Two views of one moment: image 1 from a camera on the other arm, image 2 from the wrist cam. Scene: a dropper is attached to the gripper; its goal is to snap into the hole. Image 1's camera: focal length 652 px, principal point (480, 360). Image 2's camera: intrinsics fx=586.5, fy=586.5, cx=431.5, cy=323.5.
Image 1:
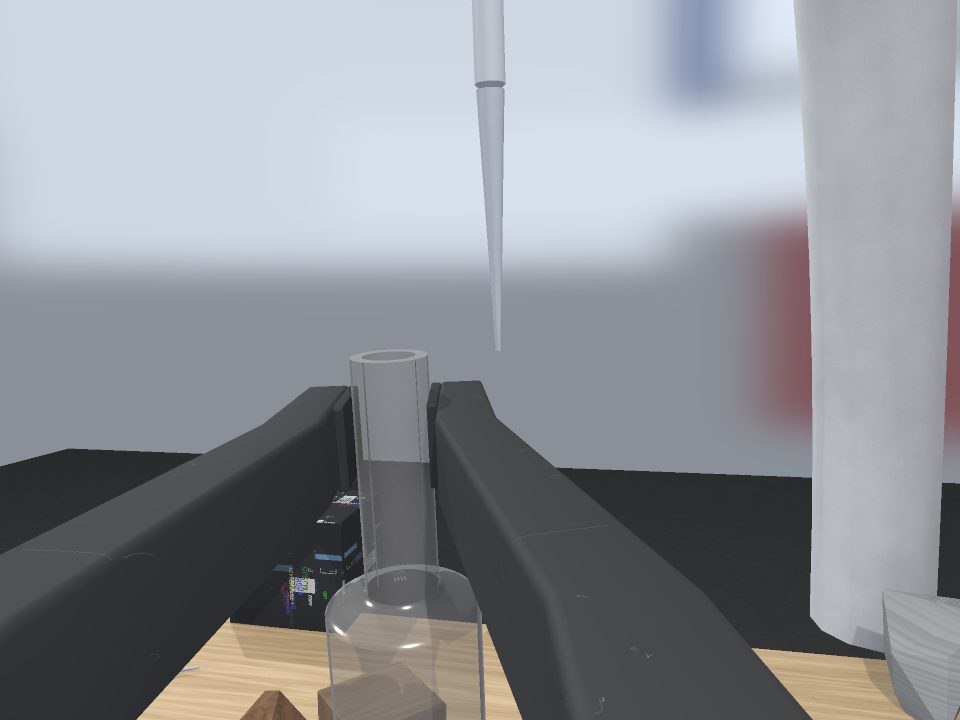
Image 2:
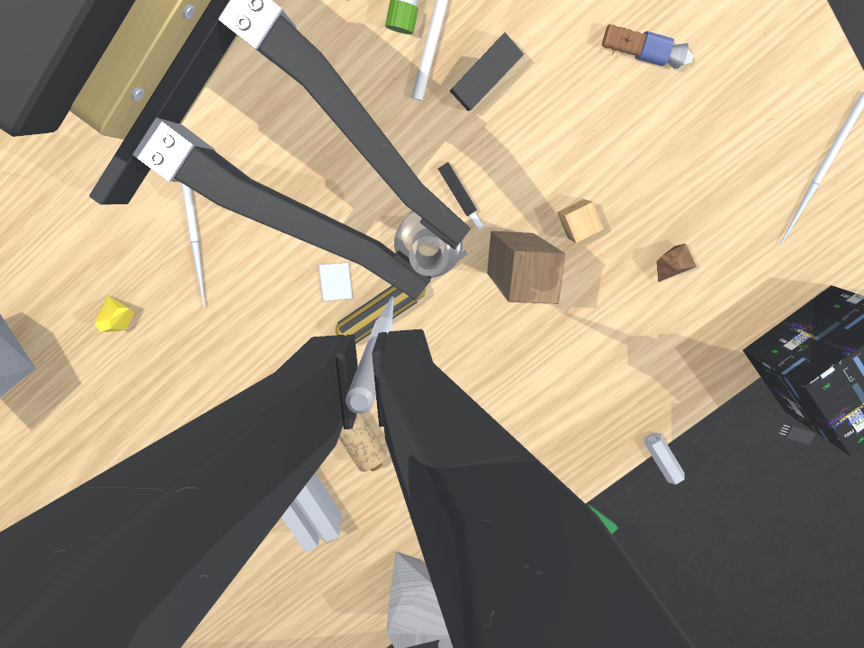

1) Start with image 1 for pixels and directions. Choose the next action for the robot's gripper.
Move the dropper 21 mm to the left and 2 mm away from the viewer. Then guide it straight in.
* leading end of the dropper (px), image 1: (498, 350)
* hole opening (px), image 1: (388, 355)
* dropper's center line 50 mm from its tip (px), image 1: (489, 76)
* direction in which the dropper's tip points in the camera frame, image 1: [0.04, 0.98, 0.18]
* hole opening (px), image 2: (428, 256)
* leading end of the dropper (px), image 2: (392, 297)
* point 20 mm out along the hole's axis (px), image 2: (429, 262)
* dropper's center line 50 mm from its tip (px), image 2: (383, 326)
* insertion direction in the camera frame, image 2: [-0.01, -0.22, 0.98]
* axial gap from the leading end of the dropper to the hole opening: 0 mm
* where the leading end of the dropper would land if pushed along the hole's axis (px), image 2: (392, 297)
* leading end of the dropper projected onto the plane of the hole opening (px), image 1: (498, 352)
